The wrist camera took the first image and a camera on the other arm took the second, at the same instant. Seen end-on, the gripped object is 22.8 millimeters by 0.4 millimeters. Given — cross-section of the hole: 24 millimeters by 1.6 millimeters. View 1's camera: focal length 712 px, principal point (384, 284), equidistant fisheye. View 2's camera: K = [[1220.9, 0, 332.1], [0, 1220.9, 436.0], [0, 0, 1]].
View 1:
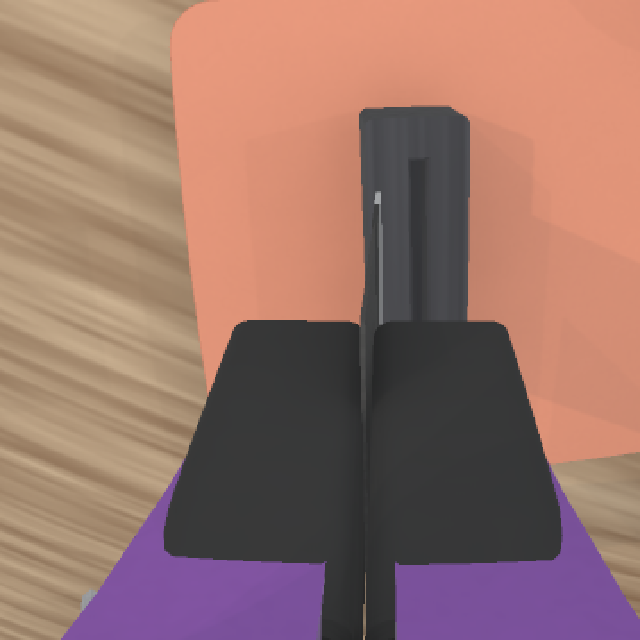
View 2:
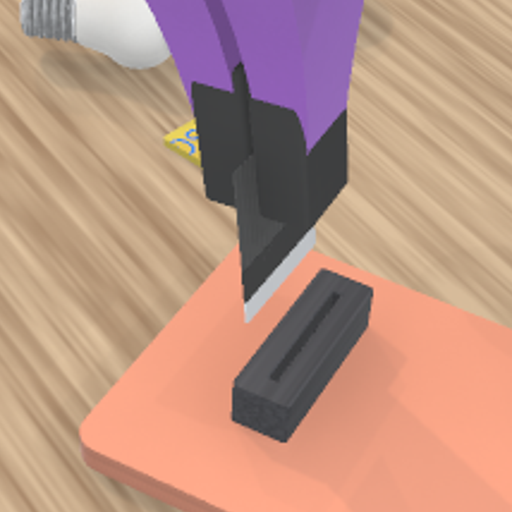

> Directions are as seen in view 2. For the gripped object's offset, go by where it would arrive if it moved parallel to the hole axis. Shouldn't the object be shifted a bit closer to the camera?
Yes
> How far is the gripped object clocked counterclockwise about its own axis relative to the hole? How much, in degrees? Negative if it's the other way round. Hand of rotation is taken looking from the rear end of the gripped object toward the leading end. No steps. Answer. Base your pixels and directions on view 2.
-1
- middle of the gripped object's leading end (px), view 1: (379, 313)
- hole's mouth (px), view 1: (419, 273)
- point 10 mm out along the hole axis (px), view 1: (436, 310)
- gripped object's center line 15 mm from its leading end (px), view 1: (373, 394)
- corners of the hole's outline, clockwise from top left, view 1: (410, 161), (426, 160), (427, 374), (413, 375)
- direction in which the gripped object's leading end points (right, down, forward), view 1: [0.02, -0.36, 0.93]
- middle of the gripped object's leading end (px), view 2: (281, 281)
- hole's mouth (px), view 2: (306, 333)
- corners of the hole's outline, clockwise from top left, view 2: (333, 290), (341, 294), (277, 380), (268, 376)
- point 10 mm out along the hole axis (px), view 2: (311, 289)
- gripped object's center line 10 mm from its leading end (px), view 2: (278, 231)
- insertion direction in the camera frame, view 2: [-0.10, 0.65, 0.75]
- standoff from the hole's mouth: 9 mm
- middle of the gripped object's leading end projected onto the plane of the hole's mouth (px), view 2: (278, 323)
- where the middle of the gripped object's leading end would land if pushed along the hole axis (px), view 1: (370, 278)
